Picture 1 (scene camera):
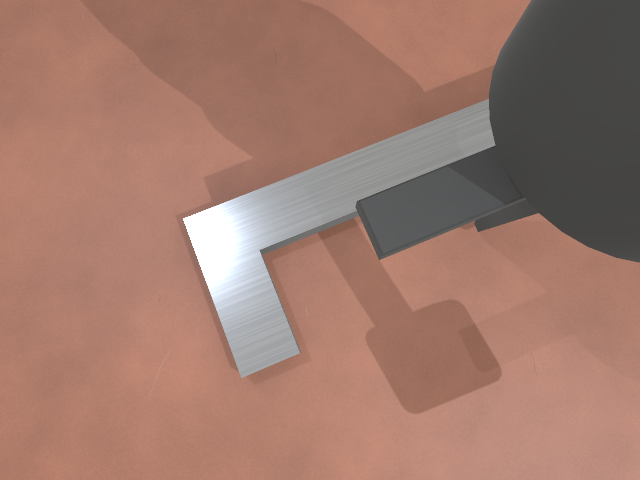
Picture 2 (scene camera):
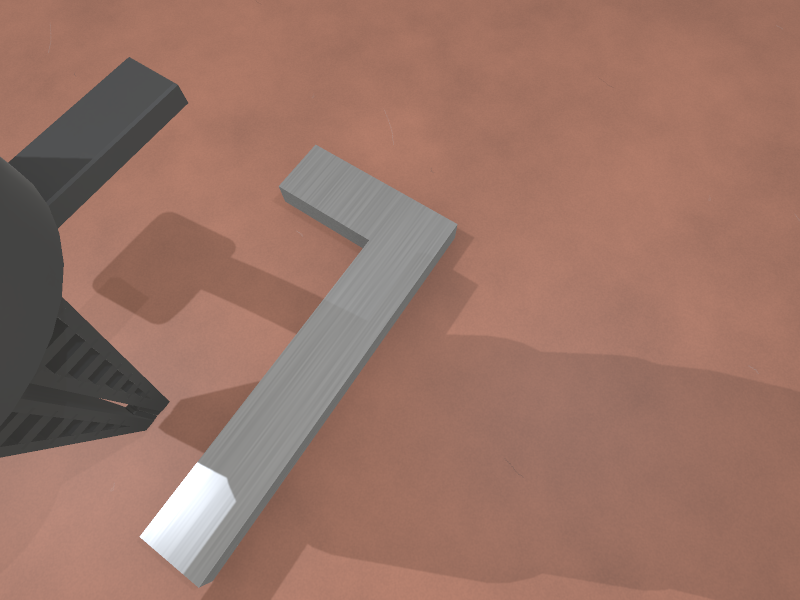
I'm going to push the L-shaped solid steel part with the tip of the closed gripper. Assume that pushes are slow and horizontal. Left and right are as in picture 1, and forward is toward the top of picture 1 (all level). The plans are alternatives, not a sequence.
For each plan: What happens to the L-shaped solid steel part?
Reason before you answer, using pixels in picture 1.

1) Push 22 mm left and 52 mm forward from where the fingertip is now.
Center of mass: (333, 212)
Path: (488, 222) to (432, 112)
Looking along the push, its line passes 60 mm right of the center of mass.
Pushing on the right turns it counterclockwise.
Answer: It slides, and turns counterclockwise by about 20° (seen from above).

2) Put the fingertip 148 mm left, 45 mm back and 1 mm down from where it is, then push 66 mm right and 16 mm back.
Center of mass: (333, 212)
Path: (140, 328) to (299, 369)
Looking along the push, its line passes 68 mm right of the center of mass.
Pushing on the right turns it counterclockwise.
Answer: It slides, and turns counterclockwise by about 20° (seen from above).
